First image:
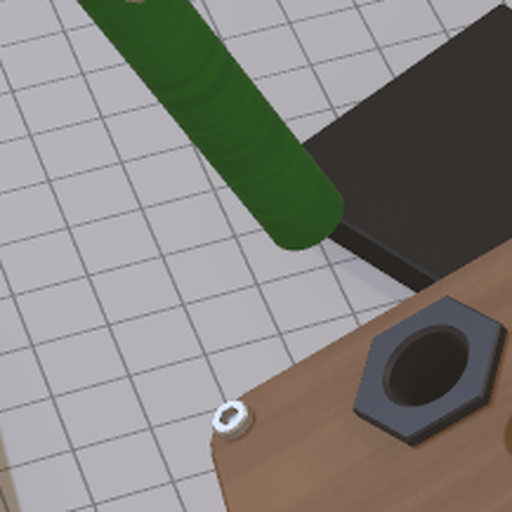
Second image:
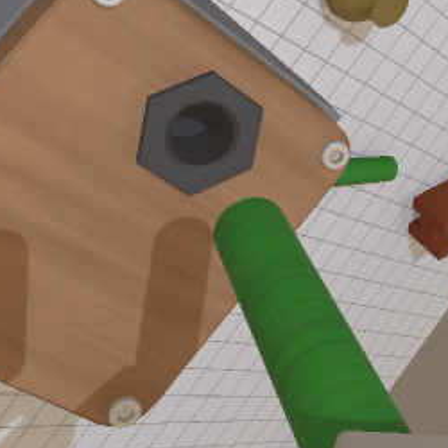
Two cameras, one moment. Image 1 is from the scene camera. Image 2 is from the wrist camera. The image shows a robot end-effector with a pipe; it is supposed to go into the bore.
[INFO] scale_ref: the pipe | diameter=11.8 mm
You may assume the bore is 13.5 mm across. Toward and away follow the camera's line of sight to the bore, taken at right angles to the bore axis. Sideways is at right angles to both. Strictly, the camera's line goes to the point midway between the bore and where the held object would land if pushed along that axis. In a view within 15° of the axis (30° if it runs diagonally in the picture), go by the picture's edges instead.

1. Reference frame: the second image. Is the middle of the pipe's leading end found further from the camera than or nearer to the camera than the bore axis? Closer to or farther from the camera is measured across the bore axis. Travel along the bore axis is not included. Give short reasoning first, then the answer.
The second image: tip at (249, 229), bore at (202, 136)
The first image: tip at (306, 217), bore at (425, 365)
Let g be the gap along the axis, d the offset away from the second image's camera, and s the offset to the right in the second image
s ≈ -0.7 mm
In the second image it looks 17.2 mm out along the axis: 0.38 g + 0.92 d = 17.2
In the first image it looks 27.7 mm out along the axis: 0.72 g - 0.45 d + 0.53 s = 27.7
Solving: g = 40.3 mm, d = 2.1 mm
=> Further

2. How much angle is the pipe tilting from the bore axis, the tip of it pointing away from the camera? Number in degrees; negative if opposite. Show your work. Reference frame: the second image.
If it were straight, the pipe would be seen about 29° from end-on
It's seen about 32° from end-on
Its rear end leans 32 - 29 = 3° further from the camera, so its tip points nearer to the camera
=> -3

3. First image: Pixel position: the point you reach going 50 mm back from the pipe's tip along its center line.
(141, 10)

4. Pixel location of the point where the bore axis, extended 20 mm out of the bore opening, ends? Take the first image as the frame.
(362, 293)

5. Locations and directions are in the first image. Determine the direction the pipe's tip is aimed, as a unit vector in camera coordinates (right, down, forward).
[0.32, 0.61, 0.73]

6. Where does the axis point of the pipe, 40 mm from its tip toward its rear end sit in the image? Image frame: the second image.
(325, 382)

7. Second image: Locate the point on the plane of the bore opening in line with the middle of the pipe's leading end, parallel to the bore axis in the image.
(203, 145)

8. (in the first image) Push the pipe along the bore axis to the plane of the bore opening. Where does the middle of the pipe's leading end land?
(436, 366)
